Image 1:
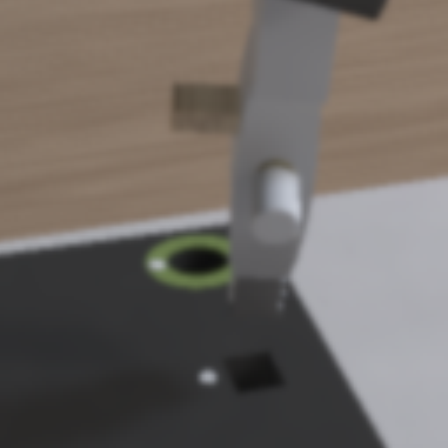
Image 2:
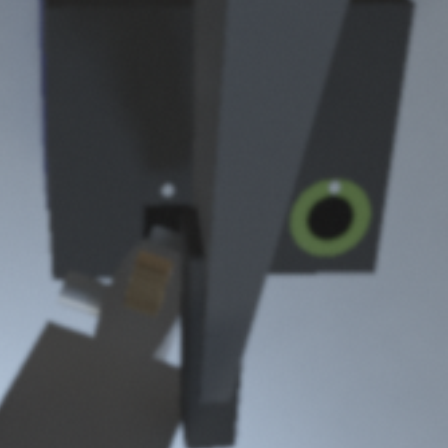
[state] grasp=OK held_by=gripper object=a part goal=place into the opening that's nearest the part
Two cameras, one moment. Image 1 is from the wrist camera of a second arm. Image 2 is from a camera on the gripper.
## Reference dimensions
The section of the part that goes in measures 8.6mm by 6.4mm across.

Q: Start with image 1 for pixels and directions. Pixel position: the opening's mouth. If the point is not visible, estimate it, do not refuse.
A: (253, 372)
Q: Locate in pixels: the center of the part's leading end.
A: (254, 294)
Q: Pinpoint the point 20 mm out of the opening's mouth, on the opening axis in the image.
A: (255, 236)
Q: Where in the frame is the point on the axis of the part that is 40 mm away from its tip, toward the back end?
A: (284, 58)
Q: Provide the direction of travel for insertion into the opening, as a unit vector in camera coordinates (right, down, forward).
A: [-0.04, 0.96, 0.29]
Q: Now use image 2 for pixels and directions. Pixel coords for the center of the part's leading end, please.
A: (172, 248)
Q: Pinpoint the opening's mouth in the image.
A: (166, 221)
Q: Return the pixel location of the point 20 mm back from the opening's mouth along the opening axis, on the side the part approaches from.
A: (178, 269)
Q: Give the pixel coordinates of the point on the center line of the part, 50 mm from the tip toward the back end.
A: (106, 389)
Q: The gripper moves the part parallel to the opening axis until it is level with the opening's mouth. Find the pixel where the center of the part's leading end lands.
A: (166, 221)
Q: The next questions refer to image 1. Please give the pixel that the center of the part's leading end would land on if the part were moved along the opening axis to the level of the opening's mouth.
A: (253, 372)
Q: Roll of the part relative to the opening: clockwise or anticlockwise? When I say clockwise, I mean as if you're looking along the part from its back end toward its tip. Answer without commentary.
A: Clockwise
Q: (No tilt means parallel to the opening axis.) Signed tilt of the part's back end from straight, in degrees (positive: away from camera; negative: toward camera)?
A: -17°
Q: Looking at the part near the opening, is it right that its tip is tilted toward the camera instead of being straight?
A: No
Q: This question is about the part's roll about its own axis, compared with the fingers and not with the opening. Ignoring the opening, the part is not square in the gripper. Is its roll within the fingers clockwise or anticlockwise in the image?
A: Clockwise
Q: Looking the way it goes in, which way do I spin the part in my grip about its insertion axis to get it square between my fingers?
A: Counterclockwise
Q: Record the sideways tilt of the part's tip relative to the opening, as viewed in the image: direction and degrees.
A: Left, 5°
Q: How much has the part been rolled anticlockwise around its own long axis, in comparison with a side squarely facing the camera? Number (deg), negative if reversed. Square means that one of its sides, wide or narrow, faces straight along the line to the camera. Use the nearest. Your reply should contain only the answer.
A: +6
